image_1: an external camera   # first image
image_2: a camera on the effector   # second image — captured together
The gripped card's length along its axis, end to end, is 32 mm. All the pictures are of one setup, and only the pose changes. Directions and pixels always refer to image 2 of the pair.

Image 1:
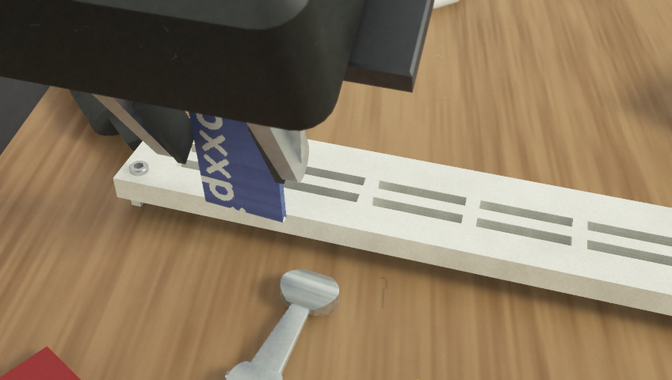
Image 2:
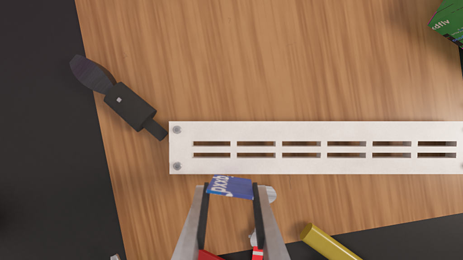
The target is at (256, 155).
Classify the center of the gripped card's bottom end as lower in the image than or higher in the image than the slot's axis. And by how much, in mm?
Lower, 14.8 mm
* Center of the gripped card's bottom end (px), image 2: (232, 178)
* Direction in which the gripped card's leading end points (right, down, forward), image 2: [0.06, -0.05, 1.00]

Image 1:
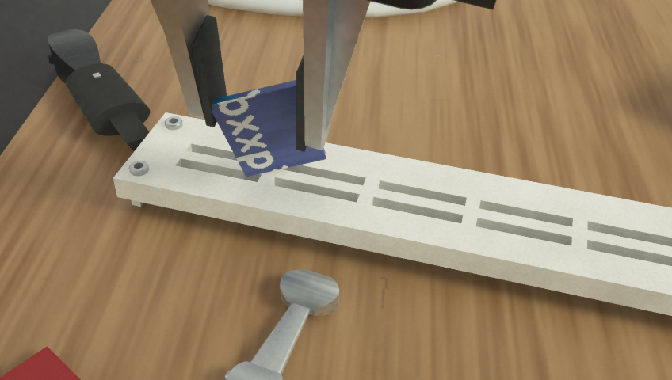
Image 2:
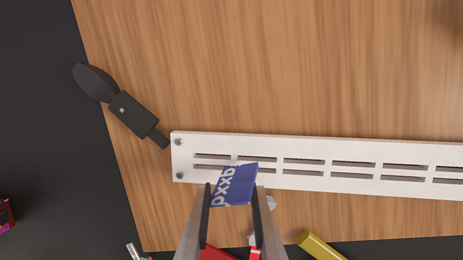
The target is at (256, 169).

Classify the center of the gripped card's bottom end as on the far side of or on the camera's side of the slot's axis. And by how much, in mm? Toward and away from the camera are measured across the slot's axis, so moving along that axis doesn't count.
Camera's side, 3.5 mm
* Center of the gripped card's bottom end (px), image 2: (241, 165)
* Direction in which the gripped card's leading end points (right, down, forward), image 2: [0.26, -0.50, 0.82]

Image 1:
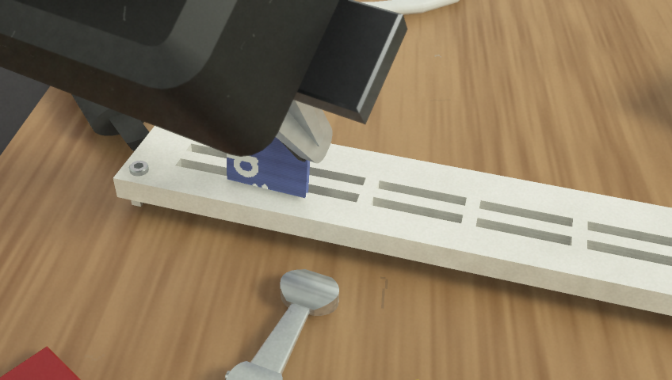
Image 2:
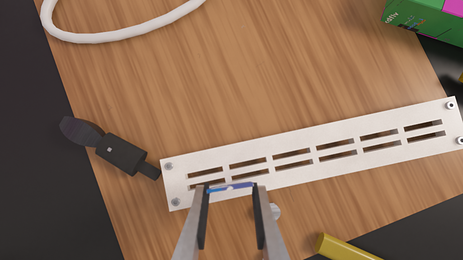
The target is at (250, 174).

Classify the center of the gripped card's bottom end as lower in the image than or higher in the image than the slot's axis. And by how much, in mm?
Lower, 6.9 mm
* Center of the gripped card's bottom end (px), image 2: (232, 185)
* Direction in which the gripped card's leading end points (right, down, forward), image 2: [0.05, 0.21, 0.98]
